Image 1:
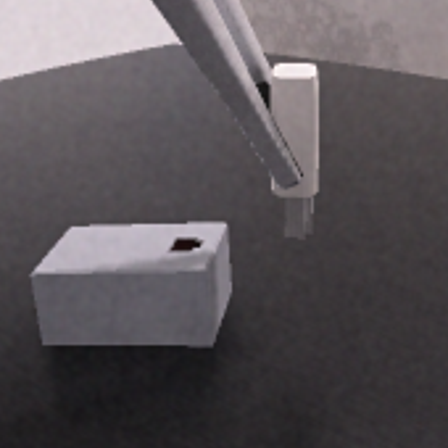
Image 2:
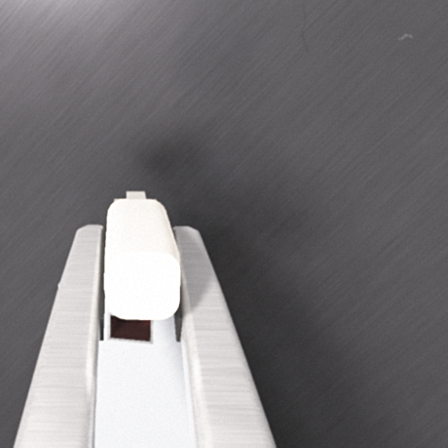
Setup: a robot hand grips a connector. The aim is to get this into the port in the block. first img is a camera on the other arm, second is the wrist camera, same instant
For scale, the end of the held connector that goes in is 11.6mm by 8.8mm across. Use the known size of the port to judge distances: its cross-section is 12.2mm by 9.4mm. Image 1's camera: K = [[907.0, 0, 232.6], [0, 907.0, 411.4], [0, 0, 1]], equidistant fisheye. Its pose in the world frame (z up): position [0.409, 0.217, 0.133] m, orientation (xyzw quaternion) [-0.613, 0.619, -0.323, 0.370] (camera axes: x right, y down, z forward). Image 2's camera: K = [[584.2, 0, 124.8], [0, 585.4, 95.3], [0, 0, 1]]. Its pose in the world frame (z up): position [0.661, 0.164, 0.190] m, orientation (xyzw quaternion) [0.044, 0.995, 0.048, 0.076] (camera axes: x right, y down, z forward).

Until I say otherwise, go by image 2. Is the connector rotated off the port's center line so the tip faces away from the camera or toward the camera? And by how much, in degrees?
Away, 5°
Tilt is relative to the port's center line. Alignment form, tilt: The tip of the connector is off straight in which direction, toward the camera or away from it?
The tip is off straight by 5° away from the camera.
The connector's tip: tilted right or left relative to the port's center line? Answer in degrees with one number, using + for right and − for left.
-8
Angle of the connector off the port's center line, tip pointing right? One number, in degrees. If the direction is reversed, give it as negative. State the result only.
-8
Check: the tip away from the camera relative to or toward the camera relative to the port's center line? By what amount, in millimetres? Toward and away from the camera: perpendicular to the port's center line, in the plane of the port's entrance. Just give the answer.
Toward, 36.2 mm
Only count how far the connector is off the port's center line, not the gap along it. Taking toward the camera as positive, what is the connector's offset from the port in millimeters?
36.2 mm
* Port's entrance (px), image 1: (183, 244)
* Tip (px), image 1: (295, 229)
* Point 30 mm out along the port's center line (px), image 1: (176, 158)
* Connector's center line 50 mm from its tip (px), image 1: (294, 83)
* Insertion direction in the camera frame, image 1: [0.06, 0.85, 0.52]
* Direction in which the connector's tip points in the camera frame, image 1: [0.04, 0.76, 0.65]
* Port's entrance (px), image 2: (130, 328)
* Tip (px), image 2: (135, 210)
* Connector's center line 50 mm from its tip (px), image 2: (142, 277)
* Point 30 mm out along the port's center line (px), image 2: (113, 388)
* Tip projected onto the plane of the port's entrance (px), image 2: (137, 205)
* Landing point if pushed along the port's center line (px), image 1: (295, 245)
